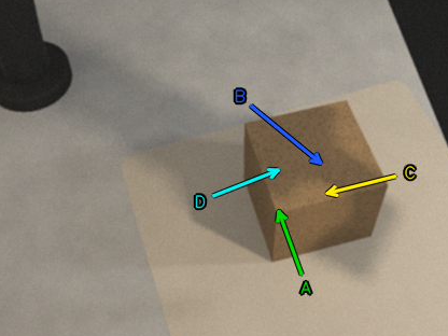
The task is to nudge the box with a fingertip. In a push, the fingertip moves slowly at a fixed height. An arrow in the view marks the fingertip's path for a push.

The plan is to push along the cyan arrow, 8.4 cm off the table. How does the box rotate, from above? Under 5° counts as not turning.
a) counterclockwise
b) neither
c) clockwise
b
